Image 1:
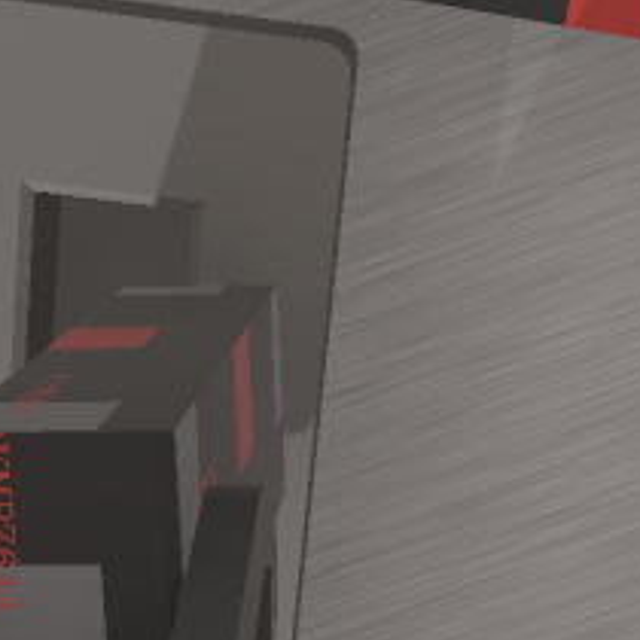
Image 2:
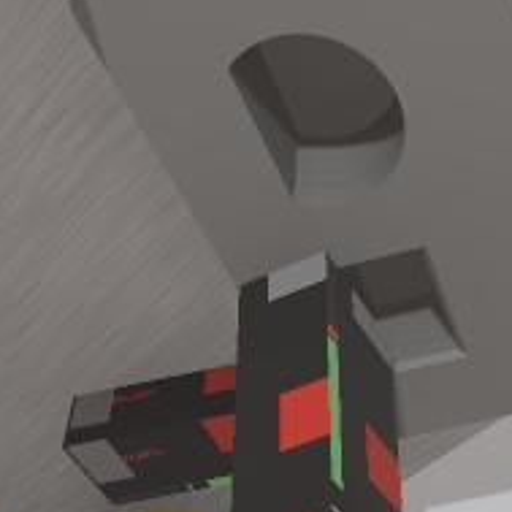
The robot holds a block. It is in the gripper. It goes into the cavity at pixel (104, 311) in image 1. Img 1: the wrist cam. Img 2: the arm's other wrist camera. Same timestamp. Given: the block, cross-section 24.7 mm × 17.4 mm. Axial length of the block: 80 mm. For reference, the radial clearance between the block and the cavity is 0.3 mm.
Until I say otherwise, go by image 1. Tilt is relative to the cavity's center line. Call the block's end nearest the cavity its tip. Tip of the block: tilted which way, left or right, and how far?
1.9° to the right
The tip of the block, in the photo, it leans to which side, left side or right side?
right
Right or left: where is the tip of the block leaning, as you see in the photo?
right
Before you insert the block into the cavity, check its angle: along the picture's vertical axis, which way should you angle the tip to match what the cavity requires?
Up
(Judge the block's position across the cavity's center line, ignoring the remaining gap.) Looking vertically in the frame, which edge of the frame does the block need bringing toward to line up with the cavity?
The top edge
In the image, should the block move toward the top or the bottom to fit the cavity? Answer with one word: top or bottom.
top
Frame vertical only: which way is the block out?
Toward the bottom
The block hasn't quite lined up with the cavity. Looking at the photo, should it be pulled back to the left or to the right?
It should be pulled back to the left.
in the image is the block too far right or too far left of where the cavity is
too far right
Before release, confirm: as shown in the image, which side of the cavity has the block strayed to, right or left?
Right
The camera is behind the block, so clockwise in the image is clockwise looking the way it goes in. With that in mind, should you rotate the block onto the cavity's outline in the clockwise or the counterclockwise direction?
Rotate it in the clockwise direction.
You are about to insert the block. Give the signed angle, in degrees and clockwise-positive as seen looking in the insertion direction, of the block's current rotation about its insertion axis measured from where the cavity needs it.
-7.9°
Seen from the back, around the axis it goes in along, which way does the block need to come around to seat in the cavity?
Clockwise
